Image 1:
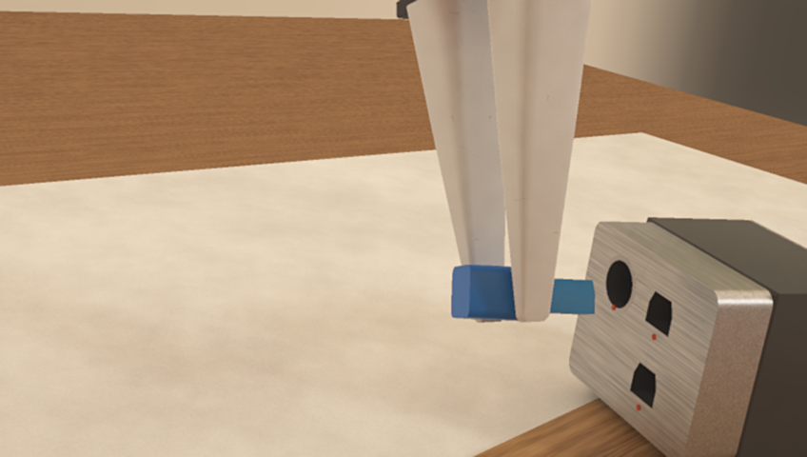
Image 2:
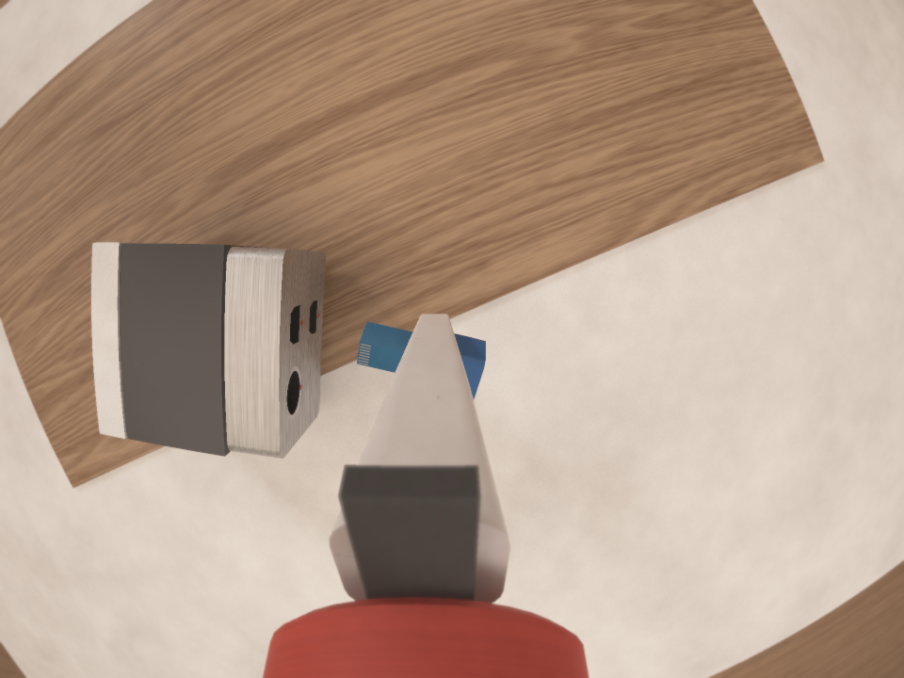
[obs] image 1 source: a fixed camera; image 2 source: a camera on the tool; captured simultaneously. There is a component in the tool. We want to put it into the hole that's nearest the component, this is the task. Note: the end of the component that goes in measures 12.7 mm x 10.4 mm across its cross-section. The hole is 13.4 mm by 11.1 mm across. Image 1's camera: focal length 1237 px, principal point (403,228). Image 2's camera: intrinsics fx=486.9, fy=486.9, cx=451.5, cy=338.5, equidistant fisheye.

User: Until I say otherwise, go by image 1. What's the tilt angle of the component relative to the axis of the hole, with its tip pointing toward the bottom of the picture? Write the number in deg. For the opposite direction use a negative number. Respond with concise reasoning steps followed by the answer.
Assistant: Tip at (586,297)
30 mm back along its center line: (495,293)
If it were straight, that would be at (500,297)
The difference has a component of 4.7 px toward the top of the picture
At about 3.33 px/mm, that's 4.7 / 3.33 = 1.4 mm
Its rear end leans asin(1.4 / 30) = 3° that way, so its tip points toward the bottom of the picture
=> 3
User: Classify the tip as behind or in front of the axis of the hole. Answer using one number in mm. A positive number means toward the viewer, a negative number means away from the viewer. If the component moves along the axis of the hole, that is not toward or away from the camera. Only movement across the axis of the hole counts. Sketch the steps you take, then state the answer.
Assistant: Image 1: tip at (586,297), hole at (659,312)
Image 2: tip at (361,344), hole at (294,325)
Let g be the gap along the axis, d the offset away from image 1's camera, and s the offset downward in image 1
s ≈ -4.8 mm
In image 1 it looks 22.0 mm out along the axis: 0.82 g + 0.57 d = 22.0
In image 2 it looks 4.8 mm across the axis (down is positive): 0.86 d - 0.51 s = 4.8
Solving: g = 24.9 mm, d = 2.7 mm
=> -2.7
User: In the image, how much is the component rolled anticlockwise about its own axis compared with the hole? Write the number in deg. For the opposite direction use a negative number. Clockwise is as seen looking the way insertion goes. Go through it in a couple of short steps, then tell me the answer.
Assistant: Across its tip, its midline runs from (586,314) to (587,280)
Matched to the hole, that would run from (583,313) to (589,281)
So it's rolled about 23° anticlockwise
=> 23
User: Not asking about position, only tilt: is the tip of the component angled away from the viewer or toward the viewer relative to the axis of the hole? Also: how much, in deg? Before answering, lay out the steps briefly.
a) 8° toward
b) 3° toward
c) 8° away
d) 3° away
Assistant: Tip at (586,297)
30 mm back along its center line: (495,293)
If it were straight, that would be at (500,297)
The difference has a component of 6.5 px away from the viewer
At about 1.55 px/mm, that's 6.5 / 1.55 = 4.2 mm
Its rear end leans asin(4.2 / 30) = 8° that way, so its tip points toward the viewer
=> a
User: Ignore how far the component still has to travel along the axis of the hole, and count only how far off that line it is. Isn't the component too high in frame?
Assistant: Yes
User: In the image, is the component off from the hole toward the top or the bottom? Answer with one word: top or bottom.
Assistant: top
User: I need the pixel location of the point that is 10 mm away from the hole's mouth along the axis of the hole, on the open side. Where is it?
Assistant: (633,312)
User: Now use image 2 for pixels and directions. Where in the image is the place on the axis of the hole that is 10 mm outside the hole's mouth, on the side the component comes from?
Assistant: (322,327)
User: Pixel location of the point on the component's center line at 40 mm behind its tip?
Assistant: (476,370)
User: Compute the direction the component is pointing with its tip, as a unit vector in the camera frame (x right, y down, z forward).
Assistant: [-0.97, -0.22, -0.06]
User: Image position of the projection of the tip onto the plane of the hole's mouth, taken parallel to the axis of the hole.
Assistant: (291,339)
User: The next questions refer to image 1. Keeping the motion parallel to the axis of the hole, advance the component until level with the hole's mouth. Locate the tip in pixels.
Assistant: (654,297)
